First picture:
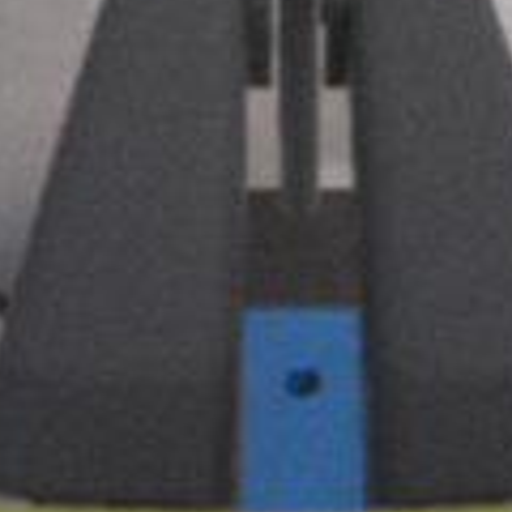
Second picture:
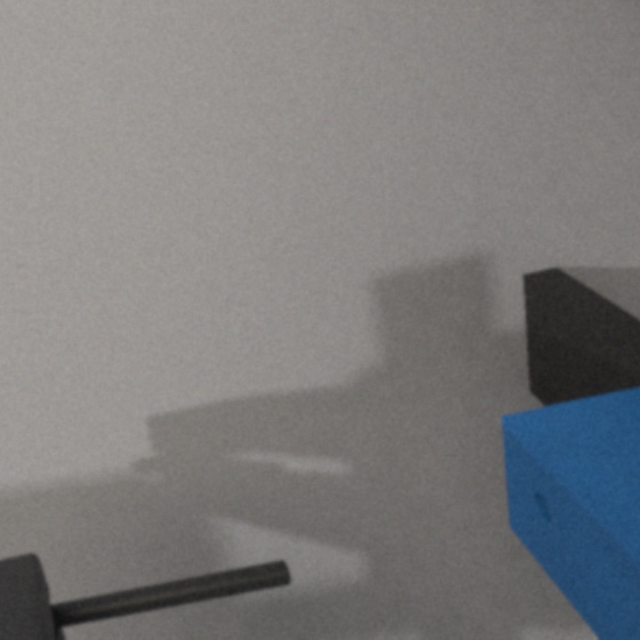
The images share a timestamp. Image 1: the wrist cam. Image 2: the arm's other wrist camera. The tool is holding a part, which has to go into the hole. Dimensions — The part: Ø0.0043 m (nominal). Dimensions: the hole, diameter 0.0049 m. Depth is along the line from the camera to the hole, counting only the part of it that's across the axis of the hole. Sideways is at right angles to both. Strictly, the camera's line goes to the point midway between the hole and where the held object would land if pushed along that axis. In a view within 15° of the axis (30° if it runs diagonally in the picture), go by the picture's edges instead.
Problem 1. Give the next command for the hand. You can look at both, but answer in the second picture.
Move the part 2.4 mm up in the image and 2.5 mm farther from the camera. Then guide it straight in.
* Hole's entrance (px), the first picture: (302, 382)
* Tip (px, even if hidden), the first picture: (299, 209)
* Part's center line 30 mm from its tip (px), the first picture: (297, 34)
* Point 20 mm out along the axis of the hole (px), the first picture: (301, 302)
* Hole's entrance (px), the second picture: (542, 507)
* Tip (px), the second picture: (288, 571)
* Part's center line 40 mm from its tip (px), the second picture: (68, 613)
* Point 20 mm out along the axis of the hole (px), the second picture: (424, 530)
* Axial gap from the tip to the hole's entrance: 44.8 mm
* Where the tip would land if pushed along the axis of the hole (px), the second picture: (554, 521)
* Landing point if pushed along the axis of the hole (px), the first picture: (302, 403)
